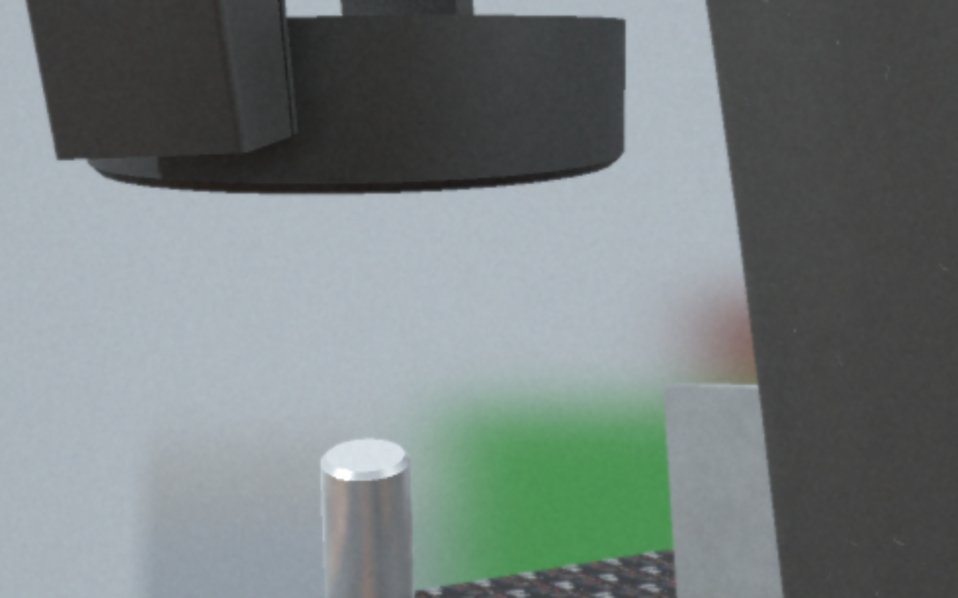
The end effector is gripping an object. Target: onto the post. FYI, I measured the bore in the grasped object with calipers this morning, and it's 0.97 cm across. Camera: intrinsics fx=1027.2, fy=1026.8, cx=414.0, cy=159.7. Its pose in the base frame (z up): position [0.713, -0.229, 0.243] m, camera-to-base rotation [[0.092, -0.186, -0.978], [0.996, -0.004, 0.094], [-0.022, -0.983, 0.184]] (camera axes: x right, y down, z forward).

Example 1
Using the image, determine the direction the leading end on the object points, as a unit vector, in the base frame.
[-0.29, 0.02, -0.96]

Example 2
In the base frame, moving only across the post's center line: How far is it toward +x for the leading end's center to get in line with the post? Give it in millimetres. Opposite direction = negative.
-8.3

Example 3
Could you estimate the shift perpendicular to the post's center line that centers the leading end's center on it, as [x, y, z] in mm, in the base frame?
[-8.3, 0.0, 2.7]

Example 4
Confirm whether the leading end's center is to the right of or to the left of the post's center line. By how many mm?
right, 0.3 mm

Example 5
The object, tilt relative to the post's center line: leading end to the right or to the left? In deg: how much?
left, 1 deg

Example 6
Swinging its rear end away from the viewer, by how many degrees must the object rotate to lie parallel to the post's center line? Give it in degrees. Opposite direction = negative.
-2

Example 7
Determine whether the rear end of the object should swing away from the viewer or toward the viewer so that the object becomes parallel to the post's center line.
toward

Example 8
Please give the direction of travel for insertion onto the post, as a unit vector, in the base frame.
[-0.31, 0.03, -0.95]
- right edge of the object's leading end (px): (615, 154)
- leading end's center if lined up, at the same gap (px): (355, 147)
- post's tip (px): (365, 454)
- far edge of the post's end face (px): (364, 439)
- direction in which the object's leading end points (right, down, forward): [0.01, 0.99, 0.11]
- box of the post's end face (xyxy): [326, 439, 404, 471]

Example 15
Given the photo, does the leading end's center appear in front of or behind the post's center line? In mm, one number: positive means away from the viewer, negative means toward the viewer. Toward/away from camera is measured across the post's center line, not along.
-8.8

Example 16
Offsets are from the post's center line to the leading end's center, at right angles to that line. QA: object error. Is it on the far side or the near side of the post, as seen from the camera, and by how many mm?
Near side, 8.8 mm
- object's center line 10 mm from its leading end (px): (357, 41)
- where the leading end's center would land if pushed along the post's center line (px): (370, 495)
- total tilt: 2 deg
